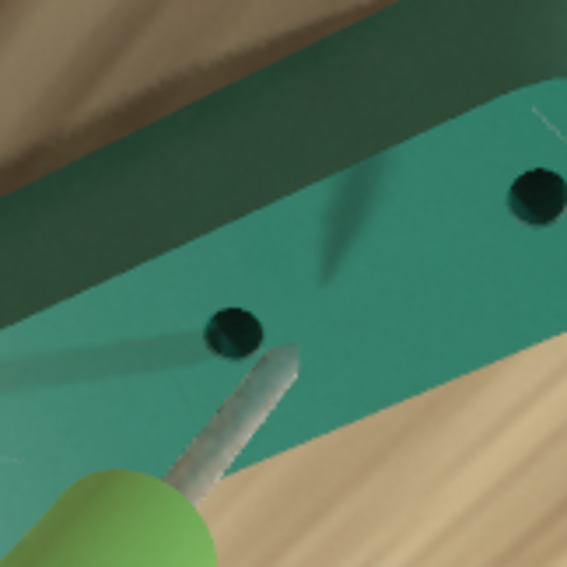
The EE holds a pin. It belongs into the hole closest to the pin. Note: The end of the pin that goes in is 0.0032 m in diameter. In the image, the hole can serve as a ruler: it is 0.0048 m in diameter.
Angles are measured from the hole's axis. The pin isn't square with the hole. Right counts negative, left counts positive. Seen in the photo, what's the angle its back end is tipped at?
15.6°

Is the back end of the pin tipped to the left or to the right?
left

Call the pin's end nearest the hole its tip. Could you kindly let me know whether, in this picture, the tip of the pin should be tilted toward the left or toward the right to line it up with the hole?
The tip should be tilted toward the left.

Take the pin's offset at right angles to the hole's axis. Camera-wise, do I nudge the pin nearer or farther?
farther

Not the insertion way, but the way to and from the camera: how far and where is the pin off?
1.3 mm too close to the camera

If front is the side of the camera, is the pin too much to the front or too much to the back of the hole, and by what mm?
Too much to the front, 1.3 mm.

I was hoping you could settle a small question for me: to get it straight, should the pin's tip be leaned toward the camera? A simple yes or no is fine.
Yes

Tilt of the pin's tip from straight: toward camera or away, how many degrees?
Away, 8.7°

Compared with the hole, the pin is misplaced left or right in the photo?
Right

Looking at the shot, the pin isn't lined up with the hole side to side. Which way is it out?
Right

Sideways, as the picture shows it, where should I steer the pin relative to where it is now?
Further left
